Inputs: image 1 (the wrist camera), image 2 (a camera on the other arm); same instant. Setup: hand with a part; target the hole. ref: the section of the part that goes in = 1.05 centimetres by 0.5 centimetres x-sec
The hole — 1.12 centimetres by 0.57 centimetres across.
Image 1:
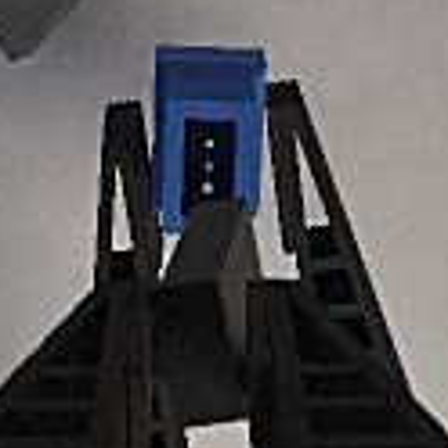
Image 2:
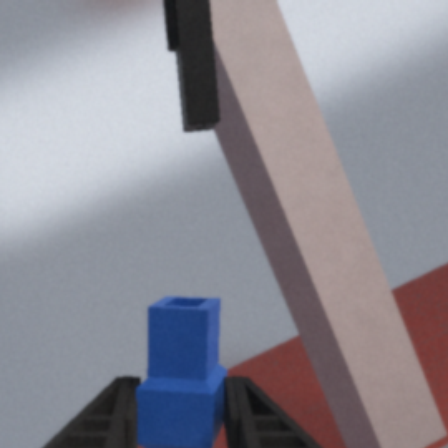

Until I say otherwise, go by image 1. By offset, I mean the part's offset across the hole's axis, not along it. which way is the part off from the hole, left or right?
right
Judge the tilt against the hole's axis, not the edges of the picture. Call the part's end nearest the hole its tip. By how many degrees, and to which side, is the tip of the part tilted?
7° to the right
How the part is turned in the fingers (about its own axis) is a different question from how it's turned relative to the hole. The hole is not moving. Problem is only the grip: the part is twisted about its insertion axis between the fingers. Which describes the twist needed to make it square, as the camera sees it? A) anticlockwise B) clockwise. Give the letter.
B
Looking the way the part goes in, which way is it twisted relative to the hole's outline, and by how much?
Counterclockwise, 14°
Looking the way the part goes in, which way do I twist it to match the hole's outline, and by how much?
Clockwise, 14°
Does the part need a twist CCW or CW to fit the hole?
It needs a 14° twist CW.
